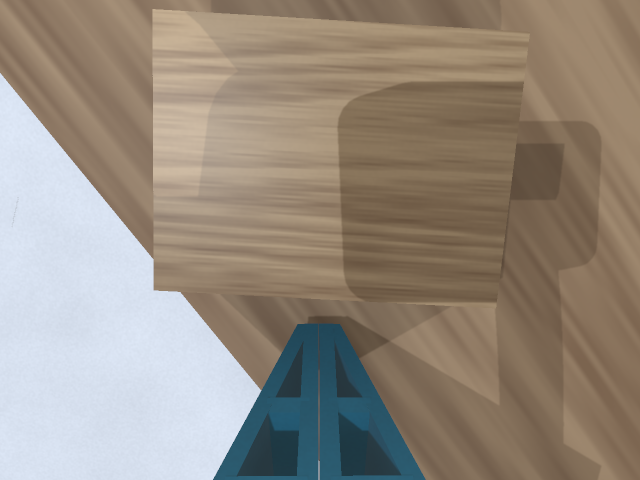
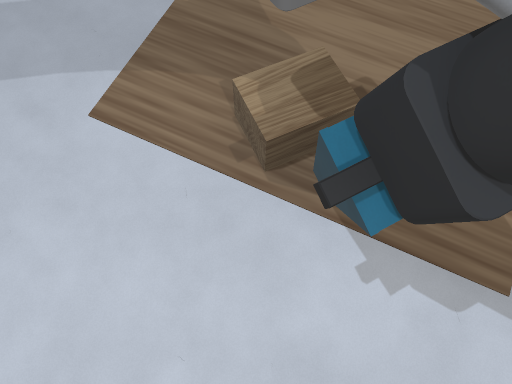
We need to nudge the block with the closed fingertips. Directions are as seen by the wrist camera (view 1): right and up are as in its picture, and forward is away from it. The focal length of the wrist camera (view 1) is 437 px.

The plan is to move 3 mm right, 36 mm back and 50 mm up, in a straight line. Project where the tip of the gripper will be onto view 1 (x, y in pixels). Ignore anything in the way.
(339, 96)

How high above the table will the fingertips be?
32 mm

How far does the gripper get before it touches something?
About 16 mm
